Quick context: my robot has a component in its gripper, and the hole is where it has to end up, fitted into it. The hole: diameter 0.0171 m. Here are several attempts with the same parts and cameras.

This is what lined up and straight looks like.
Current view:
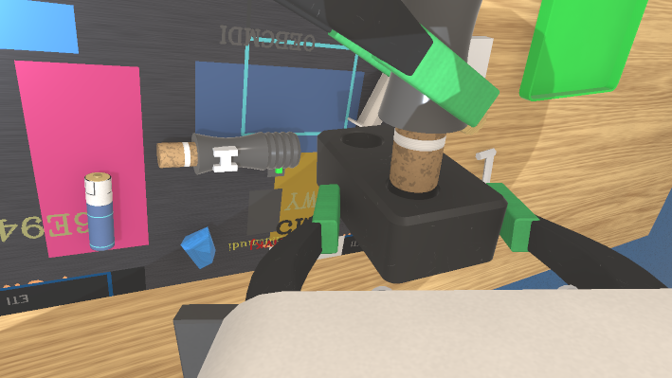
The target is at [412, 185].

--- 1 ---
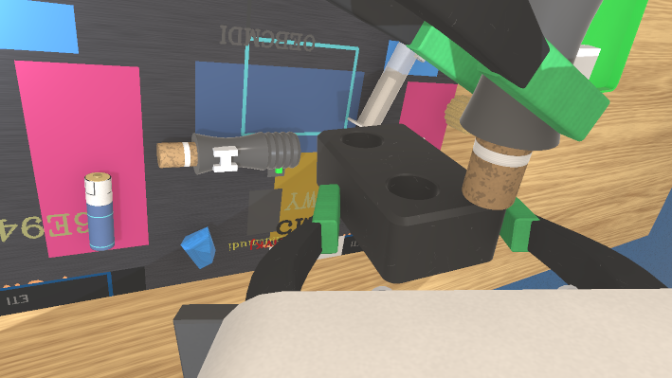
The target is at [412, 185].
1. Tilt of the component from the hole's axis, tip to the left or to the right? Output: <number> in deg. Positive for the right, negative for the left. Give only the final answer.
-3
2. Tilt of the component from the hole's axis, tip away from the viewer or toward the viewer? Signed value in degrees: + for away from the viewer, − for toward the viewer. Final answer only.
1
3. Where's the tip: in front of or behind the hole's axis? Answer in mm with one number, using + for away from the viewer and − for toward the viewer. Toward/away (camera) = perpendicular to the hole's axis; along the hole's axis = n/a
-4
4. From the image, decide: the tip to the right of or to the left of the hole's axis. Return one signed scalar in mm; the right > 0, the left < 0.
23
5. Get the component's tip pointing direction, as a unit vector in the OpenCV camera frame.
[-0.10, 0.85, 0.52]

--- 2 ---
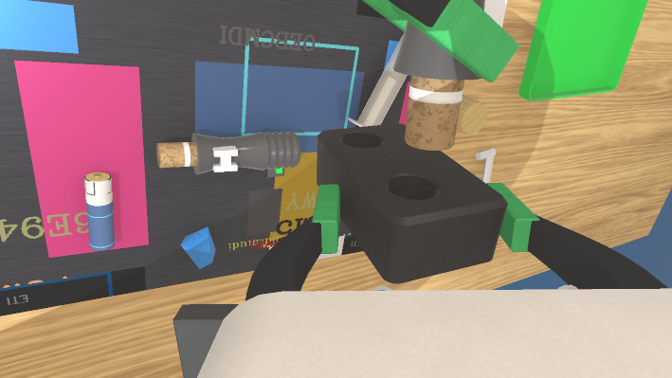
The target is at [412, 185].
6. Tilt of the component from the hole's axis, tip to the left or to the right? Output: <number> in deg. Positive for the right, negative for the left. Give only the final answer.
1
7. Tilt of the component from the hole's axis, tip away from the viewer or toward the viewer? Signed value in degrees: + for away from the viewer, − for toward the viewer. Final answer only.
-5
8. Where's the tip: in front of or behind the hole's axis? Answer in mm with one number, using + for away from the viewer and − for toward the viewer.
3
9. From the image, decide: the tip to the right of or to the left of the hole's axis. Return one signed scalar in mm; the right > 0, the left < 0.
3
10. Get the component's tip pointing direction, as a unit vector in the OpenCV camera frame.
[-0.05, 0.91, 0.42]

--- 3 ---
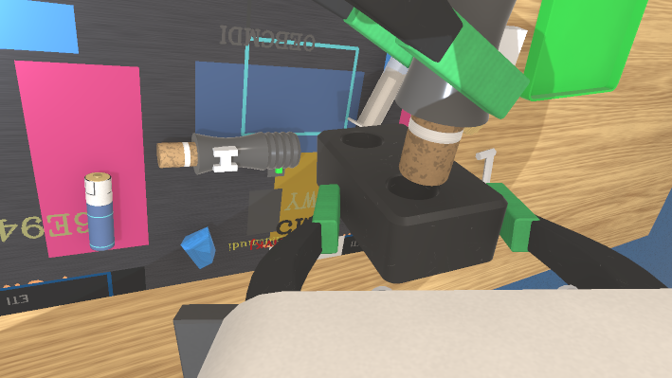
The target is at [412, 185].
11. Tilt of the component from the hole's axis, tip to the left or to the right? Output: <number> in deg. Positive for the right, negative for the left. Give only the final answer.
-6
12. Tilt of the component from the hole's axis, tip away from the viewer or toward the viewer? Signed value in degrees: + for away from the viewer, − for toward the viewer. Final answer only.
2
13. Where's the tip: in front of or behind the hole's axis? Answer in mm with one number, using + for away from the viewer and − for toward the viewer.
-4
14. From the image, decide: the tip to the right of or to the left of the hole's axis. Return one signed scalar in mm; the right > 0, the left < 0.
3
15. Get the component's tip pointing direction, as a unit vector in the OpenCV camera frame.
[-0.15, 0.83, 0.54]

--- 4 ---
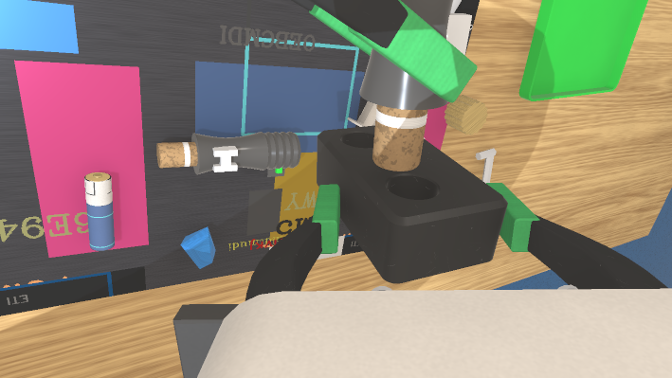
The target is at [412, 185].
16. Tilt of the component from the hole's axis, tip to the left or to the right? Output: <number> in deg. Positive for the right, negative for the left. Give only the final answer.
0
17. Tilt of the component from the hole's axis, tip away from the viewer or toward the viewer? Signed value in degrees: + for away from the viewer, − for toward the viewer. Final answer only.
0
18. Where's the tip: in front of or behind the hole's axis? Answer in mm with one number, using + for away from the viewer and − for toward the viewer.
3
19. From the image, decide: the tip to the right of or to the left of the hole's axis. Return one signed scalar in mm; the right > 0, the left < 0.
-6
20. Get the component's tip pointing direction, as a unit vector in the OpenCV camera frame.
[-0.05, 0.87, 0.49]
